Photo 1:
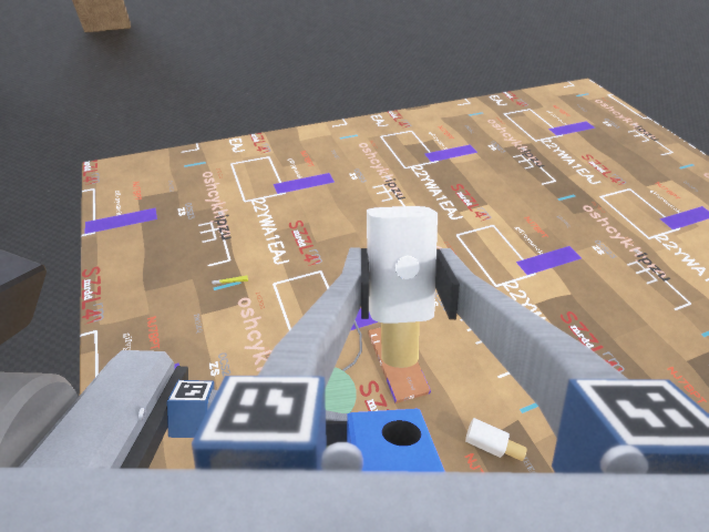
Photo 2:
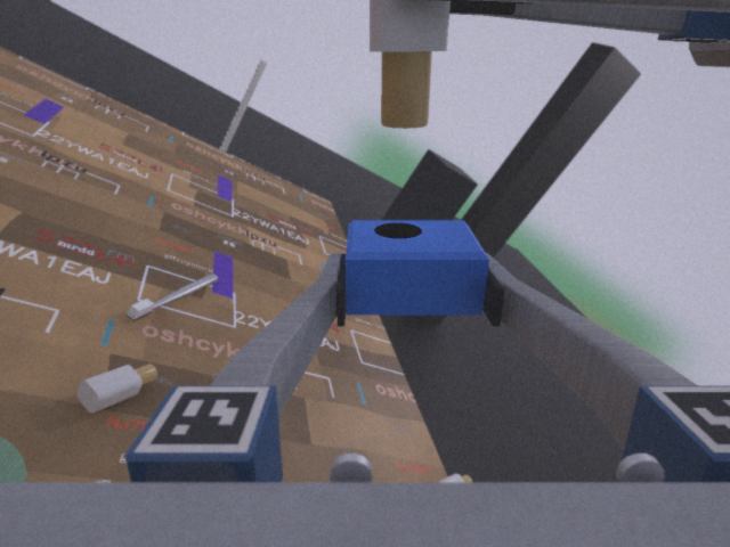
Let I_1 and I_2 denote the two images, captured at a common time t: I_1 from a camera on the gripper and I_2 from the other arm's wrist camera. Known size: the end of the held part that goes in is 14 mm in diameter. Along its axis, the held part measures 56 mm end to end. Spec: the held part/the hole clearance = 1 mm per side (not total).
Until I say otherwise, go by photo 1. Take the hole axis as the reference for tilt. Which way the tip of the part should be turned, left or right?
It should be turned to the left.
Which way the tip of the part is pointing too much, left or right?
It points too much to the right.
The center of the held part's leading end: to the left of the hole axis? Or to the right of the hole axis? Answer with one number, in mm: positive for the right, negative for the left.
-1.8
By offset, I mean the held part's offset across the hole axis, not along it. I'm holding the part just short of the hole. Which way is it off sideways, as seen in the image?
Left.
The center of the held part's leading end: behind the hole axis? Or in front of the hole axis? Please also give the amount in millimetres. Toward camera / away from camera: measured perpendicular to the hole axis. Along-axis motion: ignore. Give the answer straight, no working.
in front, 1.1 mm
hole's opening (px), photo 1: (401, 432)
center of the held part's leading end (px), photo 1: (399, 358)
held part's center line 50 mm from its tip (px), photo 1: (400, 229)
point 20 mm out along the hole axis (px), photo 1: (403, 389)
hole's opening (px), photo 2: (398, 230)
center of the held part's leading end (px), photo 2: (404, 124)
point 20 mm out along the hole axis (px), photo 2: (400, 170)
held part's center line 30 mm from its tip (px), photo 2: (408, 8)
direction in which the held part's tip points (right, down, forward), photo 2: [0.01, 0.89, 0.45]
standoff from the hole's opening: 33.9 mm
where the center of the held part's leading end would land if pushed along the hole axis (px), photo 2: (400, 232)
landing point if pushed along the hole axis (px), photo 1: (396, 434)
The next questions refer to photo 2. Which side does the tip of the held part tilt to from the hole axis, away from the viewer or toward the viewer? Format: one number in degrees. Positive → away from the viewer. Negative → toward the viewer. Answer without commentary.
1.7
